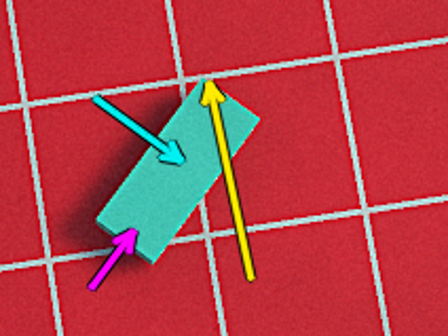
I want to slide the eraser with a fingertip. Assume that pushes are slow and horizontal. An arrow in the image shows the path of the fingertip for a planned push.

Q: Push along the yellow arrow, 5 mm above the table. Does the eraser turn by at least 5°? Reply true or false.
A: true
